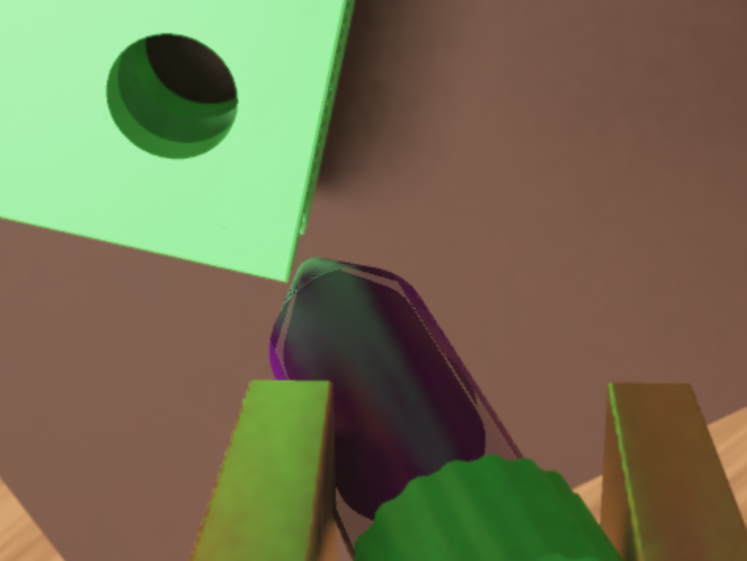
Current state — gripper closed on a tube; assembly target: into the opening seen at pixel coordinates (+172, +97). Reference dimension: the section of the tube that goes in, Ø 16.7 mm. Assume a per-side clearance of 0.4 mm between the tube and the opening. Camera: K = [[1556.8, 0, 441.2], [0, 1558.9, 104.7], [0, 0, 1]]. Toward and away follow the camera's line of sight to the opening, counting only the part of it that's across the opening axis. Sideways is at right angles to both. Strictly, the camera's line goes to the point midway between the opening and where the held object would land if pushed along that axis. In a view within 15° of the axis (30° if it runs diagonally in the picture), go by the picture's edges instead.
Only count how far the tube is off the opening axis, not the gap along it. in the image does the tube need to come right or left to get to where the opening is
left
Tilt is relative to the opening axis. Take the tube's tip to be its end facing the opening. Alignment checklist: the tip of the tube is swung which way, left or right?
left
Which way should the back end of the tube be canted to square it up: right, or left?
It should be canted left.
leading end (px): (315, 274)
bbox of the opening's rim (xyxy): [105, 33, 238, 158]
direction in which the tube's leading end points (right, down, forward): [-0.31, -0.35, 0.88]
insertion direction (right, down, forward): [0.06, -0.33, 0.94]
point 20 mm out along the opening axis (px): (135, 152)
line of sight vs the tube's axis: 30.3°
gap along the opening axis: 37.2 mm
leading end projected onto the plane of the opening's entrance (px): (352, 150)
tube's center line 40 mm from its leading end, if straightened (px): (252, 480)
